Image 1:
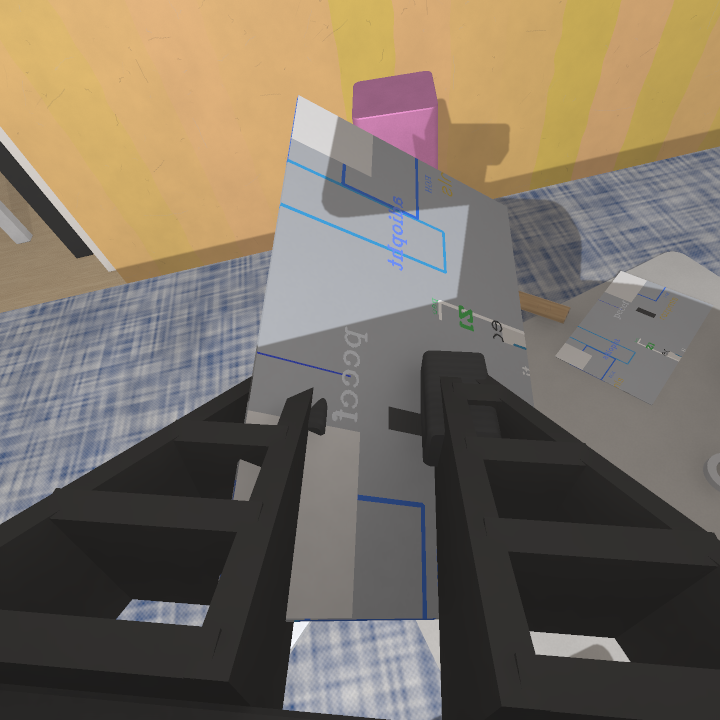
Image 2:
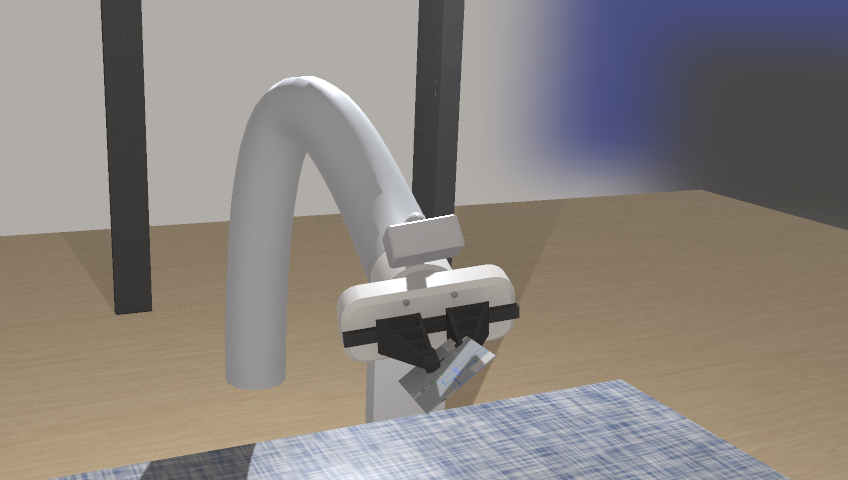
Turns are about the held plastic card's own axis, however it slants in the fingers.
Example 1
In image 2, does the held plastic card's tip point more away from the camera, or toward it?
toward
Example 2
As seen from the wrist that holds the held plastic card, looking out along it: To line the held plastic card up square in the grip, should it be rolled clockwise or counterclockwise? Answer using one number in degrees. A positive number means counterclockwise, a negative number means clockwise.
30.2
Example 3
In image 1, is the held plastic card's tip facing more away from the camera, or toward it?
away
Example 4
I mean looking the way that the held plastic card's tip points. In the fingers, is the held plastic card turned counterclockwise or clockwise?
clockwise
